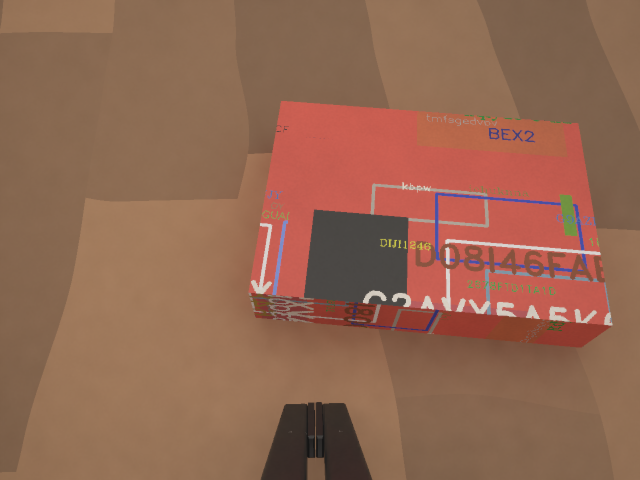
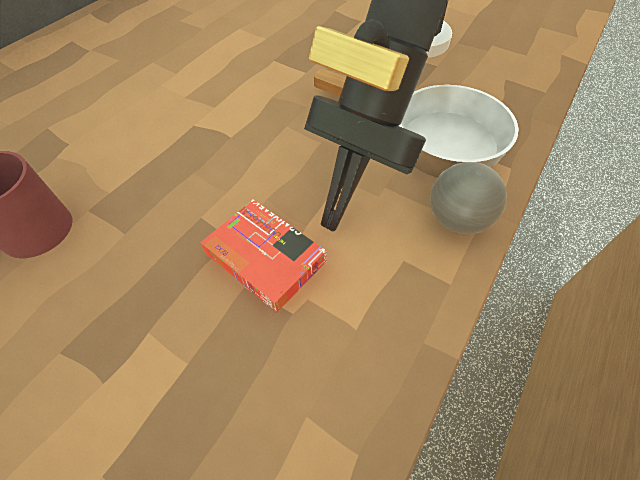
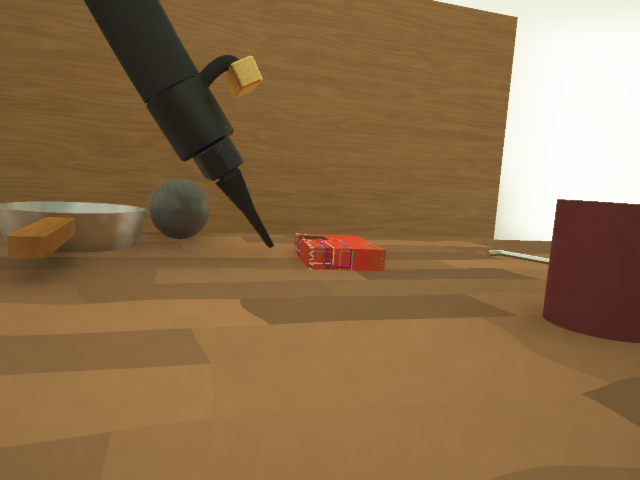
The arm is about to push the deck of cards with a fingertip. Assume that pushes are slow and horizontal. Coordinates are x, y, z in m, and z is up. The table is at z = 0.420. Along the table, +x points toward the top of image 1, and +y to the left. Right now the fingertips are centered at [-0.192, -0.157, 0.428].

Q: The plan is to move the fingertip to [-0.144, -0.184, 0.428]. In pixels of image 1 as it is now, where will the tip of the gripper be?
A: [404, 248]

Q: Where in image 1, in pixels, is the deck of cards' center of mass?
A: [422, 217]

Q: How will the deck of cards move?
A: It slides along with almost no turn.

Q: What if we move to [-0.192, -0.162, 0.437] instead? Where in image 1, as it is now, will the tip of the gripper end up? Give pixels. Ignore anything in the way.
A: [335, 404]

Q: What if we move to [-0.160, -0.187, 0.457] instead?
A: [437, 252]
